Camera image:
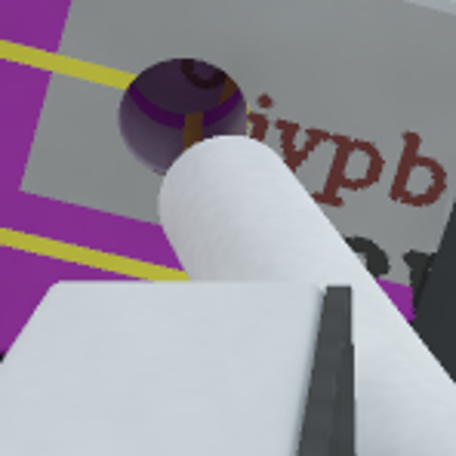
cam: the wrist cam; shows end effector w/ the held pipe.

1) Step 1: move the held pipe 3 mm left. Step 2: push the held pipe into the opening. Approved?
No. Tilt the held pipe's back end 12 deg left and 5 deg to the far side, pivoting on its leading end. Then make that move, and push it straight in.
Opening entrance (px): (183, 118)
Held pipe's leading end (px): (226, 200)
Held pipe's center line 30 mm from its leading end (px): (378, 435)
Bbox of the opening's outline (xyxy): [118, 58, 247, 177]
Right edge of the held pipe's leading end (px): (292, 197)
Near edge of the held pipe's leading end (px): (227, 135)
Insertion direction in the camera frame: [-0.11, -0.32, 0.94]
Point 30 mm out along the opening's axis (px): (169, 355)
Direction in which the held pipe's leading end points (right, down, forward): [-0.31, -0.24, 0.92]
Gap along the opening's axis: 12 mm
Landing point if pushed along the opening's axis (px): (226, 122)
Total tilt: 13 deg
